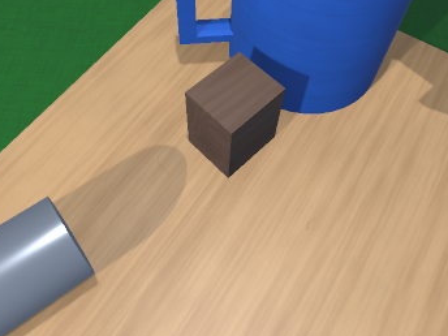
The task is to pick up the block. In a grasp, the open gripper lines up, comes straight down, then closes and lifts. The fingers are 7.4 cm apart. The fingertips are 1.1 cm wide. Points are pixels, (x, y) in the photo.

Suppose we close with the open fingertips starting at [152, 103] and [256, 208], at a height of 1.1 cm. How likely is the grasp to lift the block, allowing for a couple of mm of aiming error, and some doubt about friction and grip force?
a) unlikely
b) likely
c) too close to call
c
